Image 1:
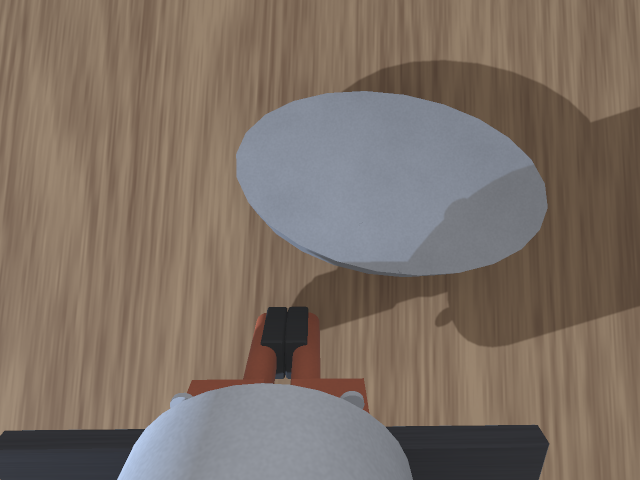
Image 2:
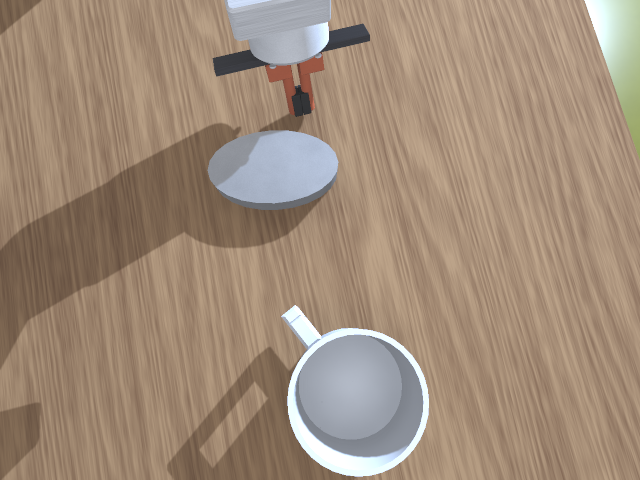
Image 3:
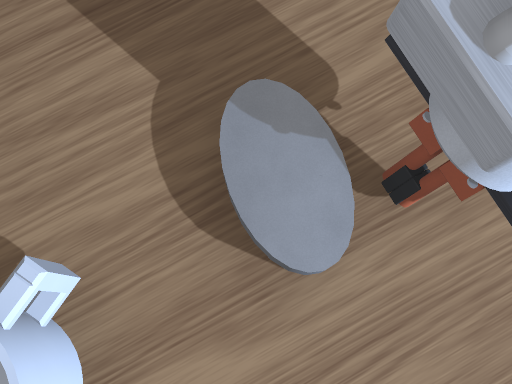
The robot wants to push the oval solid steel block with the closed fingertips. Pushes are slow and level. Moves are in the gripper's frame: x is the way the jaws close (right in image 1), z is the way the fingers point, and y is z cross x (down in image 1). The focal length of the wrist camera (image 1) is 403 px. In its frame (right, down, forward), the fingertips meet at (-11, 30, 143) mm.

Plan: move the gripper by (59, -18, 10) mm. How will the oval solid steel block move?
It slides, and turns counterclockwise by about 15° (seen from above).

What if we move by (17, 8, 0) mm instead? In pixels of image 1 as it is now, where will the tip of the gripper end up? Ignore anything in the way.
(334, 341)
